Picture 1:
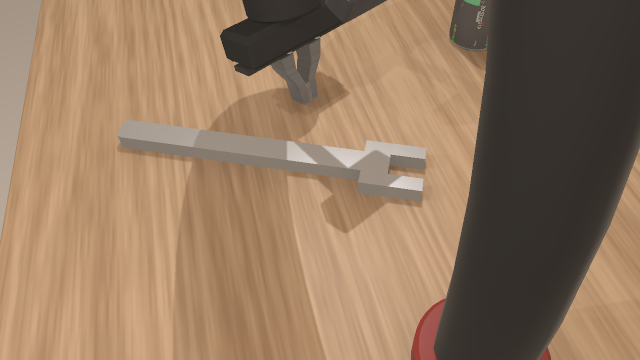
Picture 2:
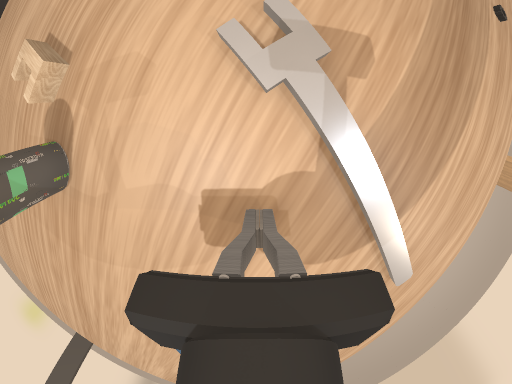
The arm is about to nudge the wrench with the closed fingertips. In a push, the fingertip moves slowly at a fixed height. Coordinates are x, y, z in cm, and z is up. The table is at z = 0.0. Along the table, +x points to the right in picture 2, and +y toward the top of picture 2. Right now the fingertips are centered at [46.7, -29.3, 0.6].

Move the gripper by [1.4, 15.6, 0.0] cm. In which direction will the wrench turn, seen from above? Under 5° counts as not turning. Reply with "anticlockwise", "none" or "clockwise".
clockwise

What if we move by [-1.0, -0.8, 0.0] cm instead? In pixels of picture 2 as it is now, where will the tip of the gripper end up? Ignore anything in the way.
[246, 228]
